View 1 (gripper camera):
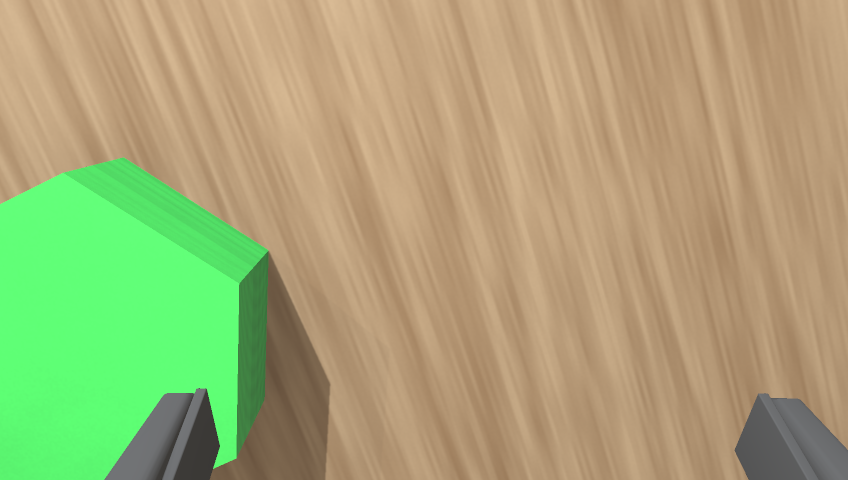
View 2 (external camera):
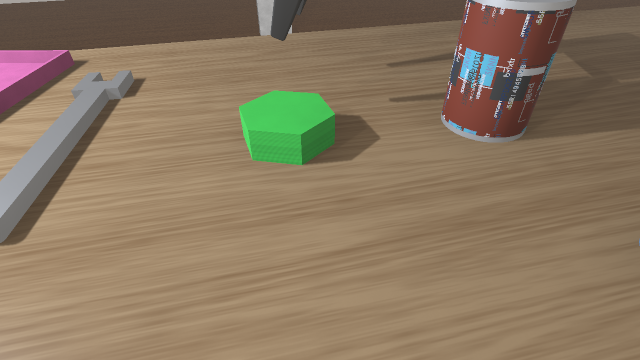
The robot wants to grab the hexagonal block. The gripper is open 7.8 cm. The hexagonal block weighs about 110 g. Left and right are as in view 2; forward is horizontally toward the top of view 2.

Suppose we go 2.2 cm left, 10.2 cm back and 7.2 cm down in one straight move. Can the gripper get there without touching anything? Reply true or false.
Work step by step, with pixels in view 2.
Path of the gripper's tip: [286, 24] to [258, 148]
Height above the table: 7.3 cm to 0.2 cm
After 7.8 cm, a finger hits the hexagonal block at [266, 121].
Answer: false
